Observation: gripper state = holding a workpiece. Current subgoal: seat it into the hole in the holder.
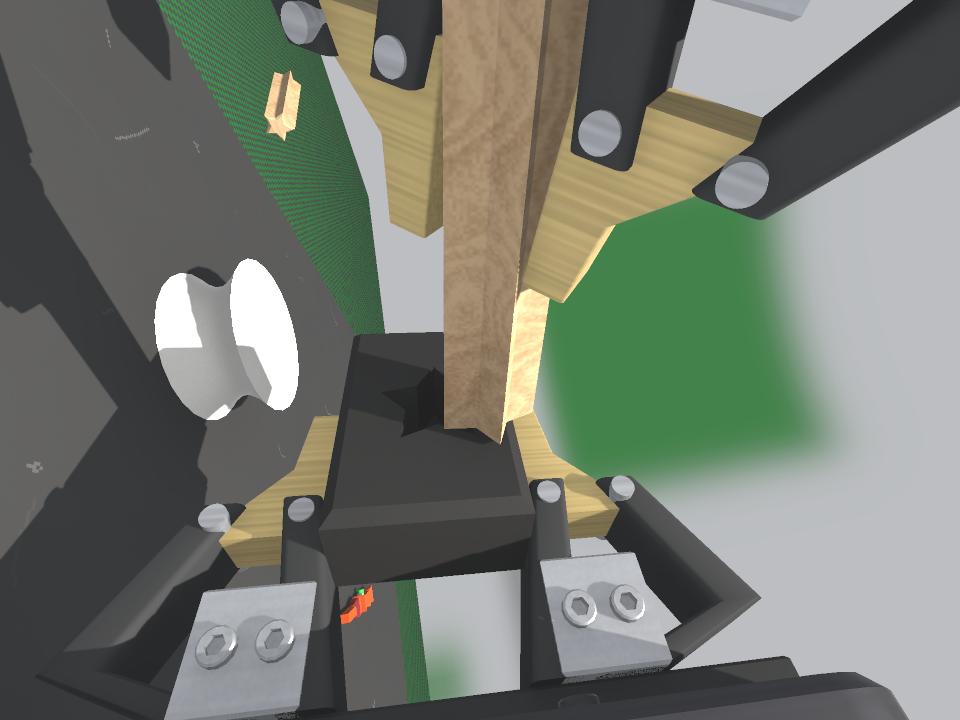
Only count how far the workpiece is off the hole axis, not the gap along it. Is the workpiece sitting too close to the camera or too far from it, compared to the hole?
Too close
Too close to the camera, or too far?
Too close.
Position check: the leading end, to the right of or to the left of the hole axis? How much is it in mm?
Right, 10 mm
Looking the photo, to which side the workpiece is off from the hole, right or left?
Right
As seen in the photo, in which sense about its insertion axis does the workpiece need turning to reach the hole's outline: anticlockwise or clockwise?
anticlockwise
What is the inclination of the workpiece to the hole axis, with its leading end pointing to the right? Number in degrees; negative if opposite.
0
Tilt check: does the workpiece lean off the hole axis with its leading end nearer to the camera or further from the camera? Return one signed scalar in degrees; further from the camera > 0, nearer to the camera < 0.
+1
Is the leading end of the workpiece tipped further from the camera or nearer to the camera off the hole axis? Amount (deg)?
Further, 1 degree
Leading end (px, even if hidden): (484, 413)
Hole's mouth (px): (435, 401)
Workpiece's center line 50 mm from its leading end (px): (502, 156)
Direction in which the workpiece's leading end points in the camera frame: [-0.05, 0.80, 0.59]
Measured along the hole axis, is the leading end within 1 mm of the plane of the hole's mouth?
Yes
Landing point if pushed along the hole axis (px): (484, 414)
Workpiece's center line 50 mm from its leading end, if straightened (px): (502, 155)
